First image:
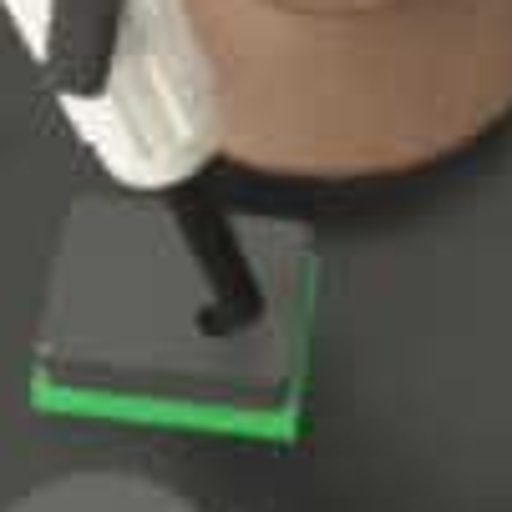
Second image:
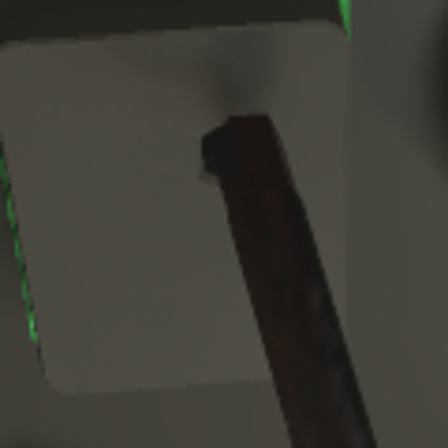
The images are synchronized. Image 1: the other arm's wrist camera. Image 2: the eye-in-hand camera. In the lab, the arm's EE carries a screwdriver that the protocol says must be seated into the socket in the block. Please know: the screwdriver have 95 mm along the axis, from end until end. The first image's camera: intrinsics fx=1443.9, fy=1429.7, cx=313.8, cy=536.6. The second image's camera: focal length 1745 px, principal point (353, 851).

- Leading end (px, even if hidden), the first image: (245, 310)
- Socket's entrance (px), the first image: (218, 317)
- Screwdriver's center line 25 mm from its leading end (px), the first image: (209, 235)
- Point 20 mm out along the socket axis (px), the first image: (215, 248)
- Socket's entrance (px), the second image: (236, 156)
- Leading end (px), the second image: (243, 136)
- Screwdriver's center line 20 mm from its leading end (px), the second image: (290, 295)
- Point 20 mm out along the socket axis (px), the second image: (255, 282)
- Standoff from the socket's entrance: 4.0 mm
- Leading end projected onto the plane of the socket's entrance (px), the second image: (239, 111)
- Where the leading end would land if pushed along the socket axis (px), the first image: (246, 323)
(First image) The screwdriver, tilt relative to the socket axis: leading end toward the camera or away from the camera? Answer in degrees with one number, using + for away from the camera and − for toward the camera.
+5.5
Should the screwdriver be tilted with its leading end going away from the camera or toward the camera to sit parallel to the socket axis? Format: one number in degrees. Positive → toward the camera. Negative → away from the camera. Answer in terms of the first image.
+5.5
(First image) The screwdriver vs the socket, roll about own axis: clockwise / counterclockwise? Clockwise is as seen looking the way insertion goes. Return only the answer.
Counterclockwise
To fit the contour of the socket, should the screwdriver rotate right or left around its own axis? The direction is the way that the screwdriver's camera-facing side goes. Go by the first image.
Left
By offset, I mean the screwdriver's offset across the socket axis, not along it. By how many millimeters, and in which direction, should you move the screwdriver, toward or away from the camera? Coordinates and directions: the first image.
1.4 mm away from the camera
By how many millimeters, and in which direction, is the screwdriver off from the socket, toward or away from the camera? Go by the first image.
1.4 mm toward the camera
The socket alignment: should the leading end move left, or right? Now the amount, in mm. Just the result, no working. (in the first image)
Left, 5.0 mm
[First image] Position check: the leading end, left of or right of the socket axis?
Right
